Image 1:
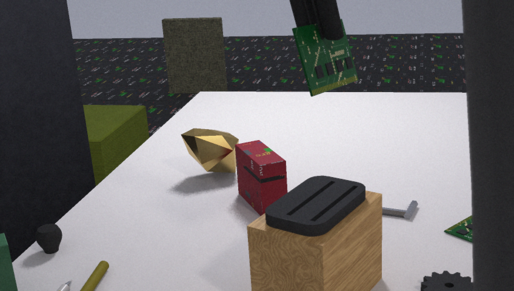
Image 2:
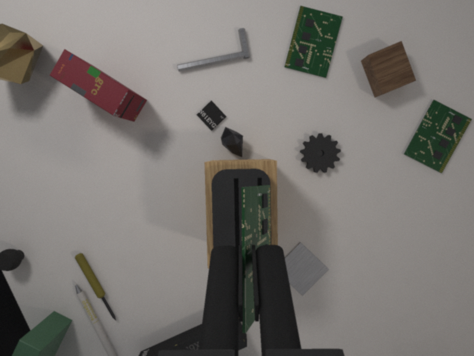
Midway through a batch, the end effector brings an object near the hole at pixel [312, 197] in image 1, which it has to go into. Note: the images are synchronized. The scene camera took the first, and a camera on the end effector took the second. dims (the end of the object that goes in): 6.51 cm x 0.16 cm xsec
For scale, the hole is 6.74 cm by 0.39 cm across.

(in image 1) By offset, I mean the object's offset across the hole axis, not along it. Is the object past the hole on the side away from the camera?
No
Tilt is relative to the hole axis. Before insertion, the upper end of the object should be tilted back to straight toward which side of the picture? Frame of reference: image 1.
Right
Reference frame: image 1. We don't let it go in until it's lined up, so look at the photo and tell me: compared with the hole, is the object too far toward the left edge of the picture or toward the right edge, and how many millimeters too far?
Toward the right edge, 19.5 mm
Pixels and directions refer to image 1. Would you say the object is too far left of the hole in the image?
No
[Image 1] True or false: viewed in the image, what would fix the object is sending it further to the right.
False
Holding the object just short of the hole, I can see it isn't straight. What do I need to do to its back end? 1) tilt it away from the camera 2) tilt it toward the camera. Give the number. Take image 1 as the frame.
2
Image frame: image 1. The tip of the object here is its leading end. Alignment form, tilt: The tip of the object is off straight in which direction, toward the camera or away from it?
The tip is off straight by 13.7° toward the camera.
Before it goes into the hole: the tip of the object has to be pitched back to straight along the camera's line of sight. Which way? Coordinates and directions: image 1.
Away from the lens
